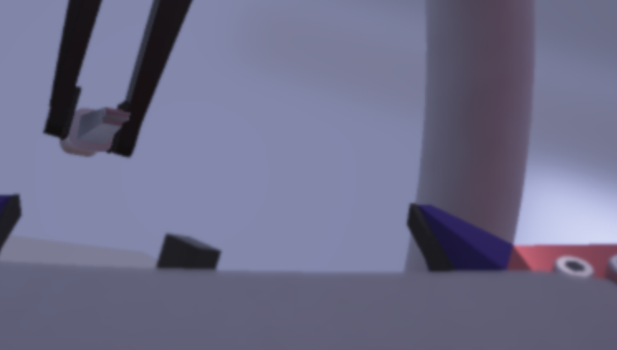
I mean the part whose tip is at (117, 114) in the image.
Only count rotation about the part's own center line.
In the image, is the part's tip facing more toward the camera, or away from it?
toward
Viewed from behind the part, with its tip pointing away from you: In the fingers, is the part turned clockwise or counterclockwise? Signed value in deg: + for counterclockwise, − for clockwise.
-7
